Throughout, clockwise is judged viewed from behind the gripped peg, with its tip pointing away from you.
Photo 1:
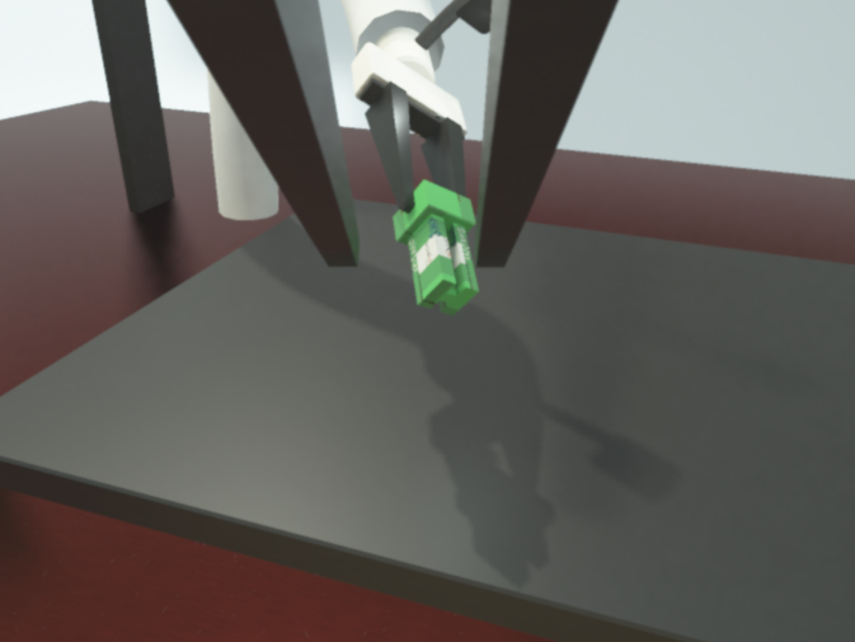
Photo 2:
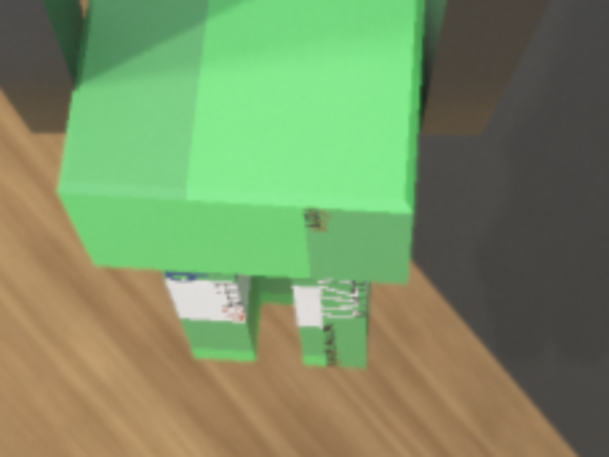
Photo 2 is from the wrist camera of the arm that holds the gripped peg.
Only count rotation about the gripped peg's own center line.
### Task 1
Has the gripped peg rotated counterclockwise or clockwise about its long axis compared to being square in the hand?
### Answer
Clockwise
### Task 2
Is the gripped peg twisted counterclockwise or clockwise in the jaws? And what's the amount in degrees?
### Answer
Clockwise, 4°
